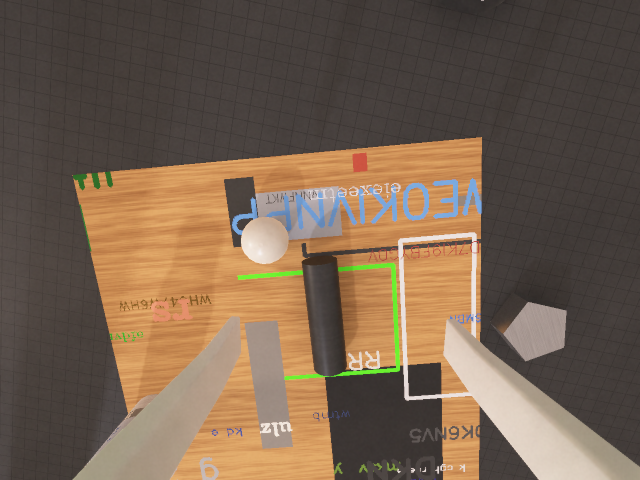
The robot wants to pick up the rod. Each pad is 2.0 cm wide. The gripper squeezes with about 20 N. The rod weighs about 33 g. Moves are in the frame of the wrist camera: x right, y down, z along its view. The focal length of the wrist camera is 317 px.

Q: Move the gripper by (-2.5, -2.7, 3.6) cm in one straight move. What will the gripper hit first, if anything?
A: Nothing

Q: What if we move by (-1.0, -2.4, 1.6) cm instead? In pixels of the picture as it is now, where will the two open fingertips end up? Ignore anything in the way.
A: (229, 283) and (415, 285)

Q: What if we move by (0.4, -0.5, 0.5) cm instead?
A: (250, 323) and (448, 325)

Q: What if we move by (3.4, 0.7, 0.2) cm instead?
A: (309, 348) and (511, 351)

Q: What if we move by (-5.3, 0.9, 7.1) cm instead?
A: (192, 317) and (332, 319)

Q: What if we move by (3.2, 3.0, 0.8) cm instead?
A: (304, 388) and (499, 391)

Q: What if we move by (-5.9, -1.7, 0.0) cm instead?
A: (120, 300) and (324, 303)

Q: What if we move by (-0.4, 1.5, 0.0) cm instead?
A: (232, 366) and (437, 368)
